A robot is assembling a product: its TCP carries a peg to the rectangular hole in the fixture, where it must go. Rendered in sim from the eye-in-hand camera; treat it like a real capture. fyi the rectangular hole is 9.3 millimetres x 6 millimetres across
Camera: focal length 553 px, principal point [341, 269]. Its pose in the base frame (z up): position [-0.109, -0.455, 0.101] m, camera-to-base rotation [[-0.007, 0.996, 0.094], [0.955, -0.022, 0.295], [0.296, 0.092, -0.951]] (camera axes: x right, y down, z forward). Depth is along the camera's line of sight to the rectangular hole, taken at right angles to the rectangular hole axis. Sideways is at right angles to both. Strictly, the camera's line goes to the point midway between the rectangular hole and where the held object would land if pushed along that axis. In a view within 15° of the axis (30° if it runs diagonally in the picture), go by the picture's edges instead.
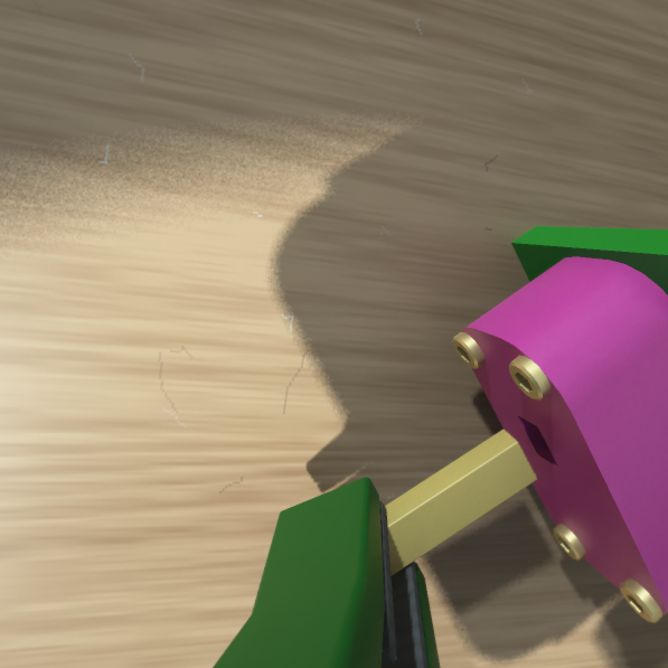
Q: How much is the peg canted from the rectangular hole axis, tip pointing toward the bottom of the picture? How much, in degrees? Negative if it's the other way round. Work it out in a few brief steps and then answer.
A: Tip at [520, 453]
20 mm back along its center line: [425, 515]
If it were straight, that would be at [431, 523]
The difference has a component of 9.6 px toward the top of the picture
At about 6.43 px/mm, that's 9.6 / 6.43 = 1.5 mm
Its rear end leans asin(1.5 / 20) = 4° that way, so its tip points toward the bottom of the picture
Answer: 4
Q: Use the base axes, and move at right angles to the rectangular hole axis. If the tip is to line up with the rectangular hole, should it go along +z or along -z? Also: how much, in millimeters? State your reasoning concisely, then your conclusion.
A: Move toward the bottom of the picture ≈ 0.1 mm, along [0.67, 0.39, 0.63]
Move to the far side ≈ -0.2 mm, along [0.54, 0.32, -0.78]
z: 0.1 × 0.63 + -0.2 × -0.78 = 0.2 mm
Answer: +z, 0.2 mm
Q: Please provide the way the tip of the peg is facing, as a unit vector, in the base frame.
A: [-0.51, 0.85, 0.12]
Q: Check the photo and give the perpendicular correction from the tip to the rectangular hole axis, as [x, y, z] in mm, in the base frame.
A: [0.0, 0.0, 0.2]
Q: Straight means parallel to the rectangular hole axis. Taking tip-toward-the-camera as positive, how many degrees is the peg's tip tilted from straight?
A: 6 degrees
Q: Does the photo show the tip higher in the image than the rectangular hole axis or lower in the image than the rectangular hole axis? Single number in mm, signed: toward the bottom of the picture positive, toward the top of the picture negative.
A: -0.1
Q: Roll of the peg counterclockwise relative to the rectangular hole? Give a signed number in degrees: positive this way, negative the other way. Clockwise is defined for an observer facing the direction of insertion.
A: 0
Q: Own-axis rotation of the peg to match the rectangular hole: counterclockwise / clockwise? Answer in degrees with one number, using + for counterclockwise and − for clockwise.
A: 0
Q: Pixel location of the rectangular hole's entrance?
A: [537, 441]
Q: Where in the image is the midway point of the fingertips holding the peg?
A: [353, 547]
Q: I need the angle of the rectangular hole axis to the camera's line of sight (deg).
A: 72 deg
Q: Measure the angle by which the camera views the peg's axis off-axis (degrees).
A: 80 deg
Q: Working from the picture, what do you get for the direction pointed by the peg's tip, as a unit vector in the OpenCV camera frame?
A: [0.85, -0.51, 0.09]
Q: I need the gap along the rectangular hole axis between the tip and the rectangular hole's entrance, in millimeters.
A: 3.8 mm
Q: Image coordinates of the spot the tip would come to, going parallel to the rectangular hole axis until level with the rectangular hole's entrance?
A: [536, 440]
